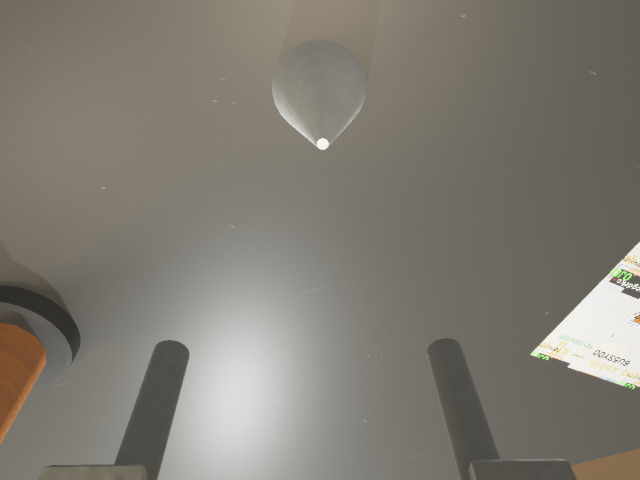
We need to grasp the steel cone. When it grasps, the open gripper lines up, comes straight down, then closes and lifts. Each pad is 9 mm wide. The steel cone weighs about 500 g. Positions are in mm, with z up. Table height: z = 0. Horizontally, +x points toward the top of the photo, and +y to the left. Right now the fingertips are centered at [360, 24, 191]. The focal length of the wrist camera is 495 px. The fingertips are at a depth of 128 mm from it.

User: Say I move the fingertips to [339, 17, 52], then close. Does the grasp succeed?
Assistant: No

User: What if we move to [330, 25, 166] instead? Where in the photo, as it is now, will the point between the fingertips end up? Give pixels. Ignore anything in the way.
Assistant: [307, 355]

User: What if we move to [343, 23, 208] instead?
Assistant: [316, 447]

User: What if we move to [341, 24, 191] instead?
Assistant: [309, 398]

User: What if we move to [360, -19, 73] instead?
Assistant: [402, 155]
